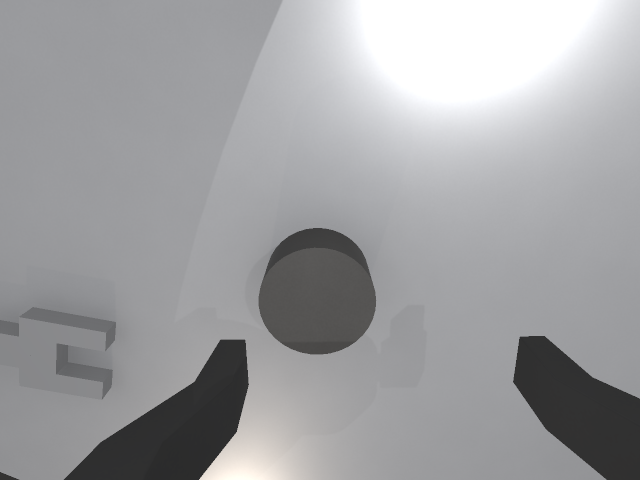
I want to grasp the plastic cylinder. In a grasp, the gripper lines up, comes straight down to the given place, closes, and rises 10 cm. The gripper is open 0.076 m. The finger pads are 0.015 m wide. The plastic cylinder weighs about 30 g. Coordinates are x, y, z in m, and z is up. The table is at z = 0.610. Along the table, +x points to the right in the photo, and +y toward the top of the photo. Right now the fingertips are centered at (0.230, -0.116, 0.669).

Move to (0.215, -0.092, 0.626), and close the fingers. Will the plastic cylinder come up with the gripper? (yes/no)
no
